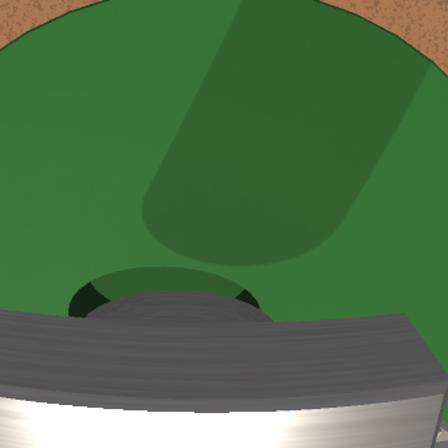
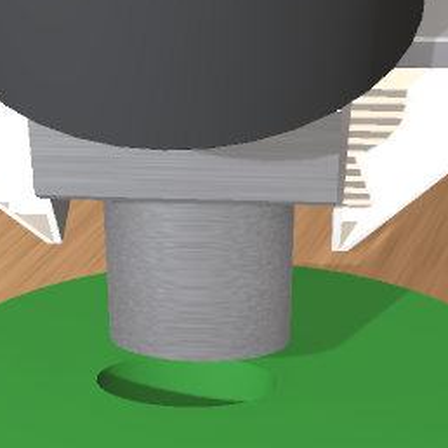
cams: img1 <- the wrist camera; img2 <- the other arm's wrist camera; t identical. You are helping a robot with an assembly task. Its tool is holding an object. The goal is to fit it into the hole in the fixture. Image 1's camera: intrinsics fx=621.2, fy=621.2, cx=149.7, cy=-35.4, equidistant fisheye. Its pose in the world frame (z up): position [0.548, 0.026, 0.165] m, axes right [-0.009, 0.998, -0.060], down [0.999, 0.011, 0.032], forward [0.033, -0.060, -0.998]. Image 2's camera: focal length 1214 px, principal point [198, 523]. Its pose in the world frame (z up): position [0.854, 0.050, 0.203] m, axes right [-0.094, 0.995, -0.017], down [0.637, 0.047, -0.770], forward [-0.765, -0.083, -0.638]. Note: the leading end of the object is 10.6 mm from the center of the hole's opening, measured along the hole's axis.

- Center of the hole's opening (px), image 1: [164, 318]
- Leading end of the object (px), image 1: [178, 342]
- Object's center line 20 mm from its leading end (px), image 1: [176, 401]
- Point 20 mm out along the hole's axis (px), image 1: [160, 368]
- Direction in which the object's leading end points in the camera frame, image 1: [0.06, 0.06, 1.00]
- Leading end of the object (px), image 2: [199, 336]
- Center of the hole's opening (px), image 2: [186, 380]
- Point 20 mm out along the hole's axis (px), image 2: [184, 297]
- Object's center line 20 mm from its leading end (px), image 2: [198, 249]
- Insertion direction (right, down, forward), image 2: [0.01, 0.83, 0.56]
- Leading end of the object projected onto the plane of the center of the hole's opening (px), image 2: [199, 380]
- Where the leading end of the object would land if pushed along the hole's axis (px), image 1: [179, 317]
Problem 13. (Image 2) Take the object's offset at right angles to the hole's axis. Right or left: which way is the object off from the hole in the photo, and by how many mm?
Right, 3.1 mm
